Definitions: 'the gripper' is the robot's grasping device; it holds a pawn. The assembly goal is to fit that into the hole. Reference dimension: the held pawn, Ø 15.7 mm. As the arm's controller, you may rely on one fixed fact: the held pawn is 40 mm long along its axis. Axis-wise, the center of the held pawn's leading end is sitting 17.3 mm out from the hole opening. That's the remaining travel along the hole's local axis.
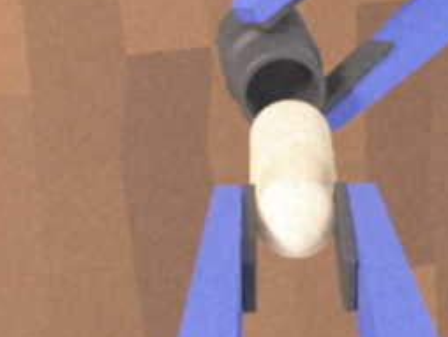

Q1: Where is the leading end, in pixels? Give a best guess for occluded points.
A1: (290, 136)
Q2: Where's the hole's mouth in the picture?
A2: (282, 94)
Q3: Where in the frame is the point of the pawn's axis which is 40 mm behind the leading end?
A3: (296, 235)
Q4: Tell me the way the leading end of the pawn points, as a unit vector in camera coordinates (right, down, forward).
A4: [-0.03, -0.44, 0.90]
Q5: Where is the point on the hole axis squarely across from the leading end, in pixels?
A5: (295, 126)
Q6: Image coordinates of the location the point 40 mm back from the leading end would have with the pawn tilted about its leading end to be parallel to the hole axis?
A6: (326, 234)
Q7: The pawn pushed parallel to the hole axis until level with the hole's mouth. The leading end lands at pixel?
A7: (278, 103)
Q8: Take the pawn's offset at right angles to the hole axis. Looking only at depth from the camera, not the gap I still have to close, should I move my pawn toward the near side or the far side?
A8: Toward the near side.
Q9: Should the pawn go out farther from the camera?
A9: No
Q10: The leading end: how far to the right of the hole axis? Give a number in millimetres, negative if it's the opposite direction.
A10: -2
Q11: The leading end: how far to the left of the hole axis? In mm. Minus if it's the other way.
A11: 2
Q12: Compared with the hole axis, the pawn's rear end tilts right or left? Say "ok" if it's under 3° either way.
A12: Left
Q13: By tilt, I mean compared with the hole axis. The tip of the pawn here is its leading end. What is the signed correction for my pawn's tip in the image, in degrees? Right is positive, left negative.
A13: -7°
